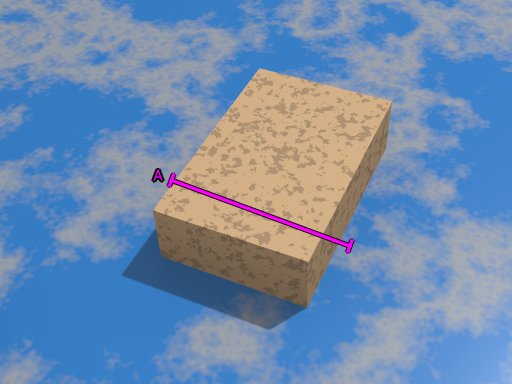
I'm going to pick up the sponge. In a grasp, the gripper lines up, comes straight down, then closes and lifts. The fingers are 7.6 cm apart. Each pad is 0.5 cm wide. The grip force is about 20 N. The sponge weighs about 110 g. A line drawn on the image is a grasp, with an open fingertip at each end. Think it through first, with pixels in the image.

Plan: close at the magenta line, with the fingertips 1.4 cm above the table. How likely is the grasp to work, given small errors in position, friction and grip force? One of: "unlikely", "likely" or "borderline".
Open fingertips: [171, 180] and [349, 246]
Way in: clear.
The fingers overlap it by 1.2 cm from their tips.
Width at the pads: 5.9 cm
Once gripped, the pads press on it head-on.
Weight: about 110 g
Center of mass: [280, 176], 2.2 cm horizontally from the middle of where it's gripped
The pads can hold that.
Answer: likely
